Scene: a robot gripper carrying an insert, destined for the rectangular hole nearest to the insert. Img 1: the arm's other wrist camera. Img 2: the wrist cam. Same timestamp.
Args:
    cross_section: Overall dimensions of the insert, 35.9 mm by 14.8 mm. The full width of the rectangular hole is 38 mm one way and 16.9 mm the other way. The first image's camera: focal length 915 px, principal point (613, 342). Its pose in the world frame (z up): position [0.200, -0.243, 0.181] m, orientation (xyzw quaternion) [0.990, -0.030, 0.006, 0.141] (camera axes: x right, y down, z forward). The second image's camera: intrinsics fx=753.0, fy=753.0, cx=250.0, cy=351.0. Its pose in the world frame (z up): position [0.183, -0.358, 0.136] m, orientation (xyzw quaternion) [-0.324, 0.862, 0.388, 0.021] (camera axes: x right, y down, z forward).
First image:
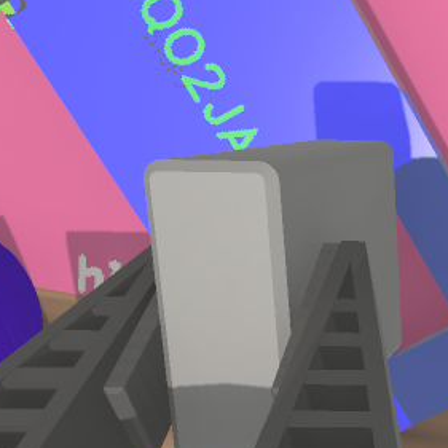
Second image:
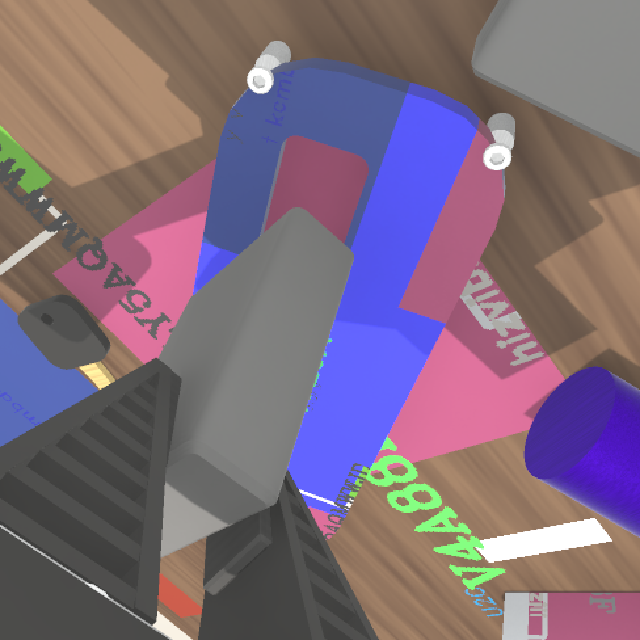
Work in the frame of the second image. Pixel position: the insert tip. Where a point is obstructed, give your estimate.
(267, 277)
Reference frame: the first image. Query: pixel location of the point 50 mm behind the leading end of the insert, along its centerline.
(238, 312)
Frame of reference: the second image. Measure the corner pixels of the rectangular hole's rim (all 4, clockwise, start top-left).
(285, 131), (372, 159), (320, 309), (247, 284)
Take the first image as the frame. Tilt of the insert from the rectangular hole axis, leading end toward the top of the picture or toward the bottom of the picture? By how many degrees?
down, 1°
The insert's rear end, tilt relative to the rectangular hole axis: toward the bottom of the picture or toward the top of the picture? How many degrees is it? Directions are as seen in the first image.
up, 1°
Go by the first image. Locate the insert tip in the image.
(355, 247)
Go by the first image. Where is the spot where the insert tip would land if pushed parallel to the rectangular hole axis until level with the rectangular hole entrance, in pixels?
(375, 233)
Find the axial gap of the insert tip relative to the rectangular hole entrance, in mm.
14 mm
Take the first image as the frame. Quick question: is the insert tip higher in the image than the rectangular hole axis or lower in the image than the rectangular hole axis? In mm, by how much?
higher, 4 mm
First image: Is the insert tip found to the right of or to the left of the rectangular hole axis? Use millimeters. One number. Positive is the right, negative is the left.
1
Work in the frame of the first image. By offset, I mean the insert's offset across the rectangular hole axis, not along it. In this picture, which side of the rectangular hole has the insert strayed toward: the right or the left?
It has strayed toward the right.
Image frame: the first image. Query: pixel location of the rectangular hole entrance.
(370, 257)
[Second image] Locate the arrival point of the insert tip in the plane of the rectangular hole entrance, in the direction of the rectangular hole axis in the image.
(286, 236)
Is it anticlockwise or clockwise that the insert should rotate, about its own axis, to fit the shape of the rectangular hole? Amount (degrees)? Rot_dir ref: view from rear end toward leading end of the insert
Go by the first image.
anticlockwise, 28°
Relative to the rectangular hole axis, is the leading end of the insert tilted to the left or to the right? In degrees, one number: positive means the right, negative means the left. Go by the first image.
1
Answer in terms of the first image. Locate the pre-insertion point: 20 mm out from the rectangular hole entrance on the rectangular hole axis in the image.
(342, 279)
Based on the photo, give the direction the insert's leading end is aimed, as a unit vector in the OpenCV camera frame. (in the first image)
[0.00, -0.26, 0.97]
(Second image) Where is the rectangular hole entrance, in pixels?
(304, 228)
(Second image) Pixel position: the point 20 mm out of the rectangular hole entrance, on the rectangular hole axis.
(278, 287)
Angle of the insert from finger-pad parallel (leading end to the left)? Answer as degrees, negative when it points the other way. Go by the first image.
-2
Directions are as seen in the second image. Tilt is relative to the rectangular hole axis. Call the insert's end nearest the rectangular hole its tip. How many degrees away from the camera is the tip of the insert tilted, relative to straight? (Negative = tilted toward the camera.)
-2°
